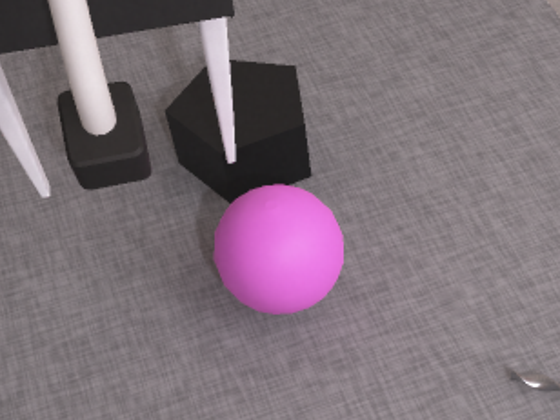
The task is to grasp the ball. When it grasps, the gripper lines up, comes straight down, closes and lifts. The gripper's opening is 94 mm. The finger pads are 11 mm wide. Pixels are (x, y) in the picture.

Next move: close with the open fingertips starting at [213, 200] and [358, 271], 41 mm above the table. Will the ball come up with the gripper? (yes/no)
yes
